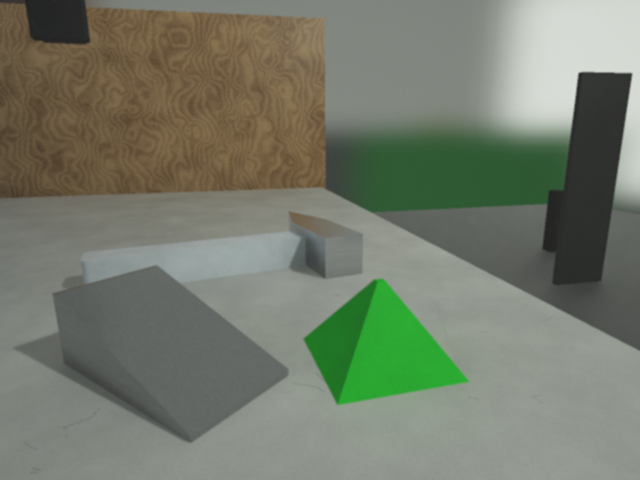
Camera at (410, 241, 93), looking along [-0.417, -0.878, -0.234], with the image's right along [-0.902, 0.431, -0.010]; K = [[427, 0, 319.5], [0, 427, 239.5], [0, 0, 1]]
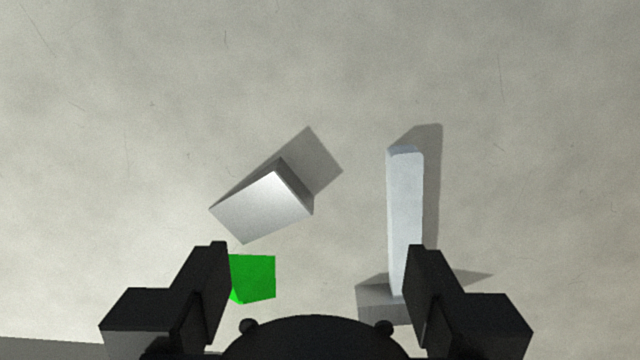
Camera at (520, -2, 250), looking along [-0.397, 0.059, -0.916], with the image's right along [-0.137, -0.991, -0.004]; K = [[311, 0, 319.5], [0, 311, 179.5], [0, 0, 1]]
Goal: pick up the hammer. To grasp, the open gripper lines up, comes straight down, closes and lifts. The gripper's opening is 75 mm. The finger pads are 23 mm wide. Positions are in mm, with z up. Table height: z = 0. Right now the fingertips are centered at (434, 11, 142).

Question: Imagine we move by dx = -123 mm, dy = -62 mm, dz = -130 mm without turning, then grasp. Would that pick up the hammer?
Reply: Yes

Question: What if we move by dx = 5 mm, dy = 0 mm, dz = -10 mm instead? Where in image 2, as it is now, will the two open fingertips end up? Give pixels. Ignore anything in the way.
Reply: (232, 242) and (399, 245)

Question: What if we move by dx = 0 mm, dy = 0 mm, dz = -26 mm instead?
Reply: (243, 232) and (392, 234)

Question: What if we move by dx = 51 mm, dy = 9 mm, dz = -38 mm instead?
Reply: (206, 129) and (363, 132)

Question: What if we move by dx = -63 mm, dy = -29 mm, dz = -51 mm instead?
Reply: (317, 287) and (432, 288)

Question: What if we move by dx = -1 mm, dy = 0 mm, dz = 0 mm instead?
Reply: (231, 267) and (404, 270)

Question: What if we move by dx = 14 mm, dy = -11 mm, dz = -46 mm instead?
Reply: (266, 187) and (404, 189)

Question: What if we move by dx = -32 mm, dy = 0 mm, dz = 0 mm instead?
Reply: (247, 320) and (406, 323)

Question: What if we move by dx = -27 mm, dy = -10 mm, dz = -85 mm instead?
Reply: (285, 217) and (390, 218)
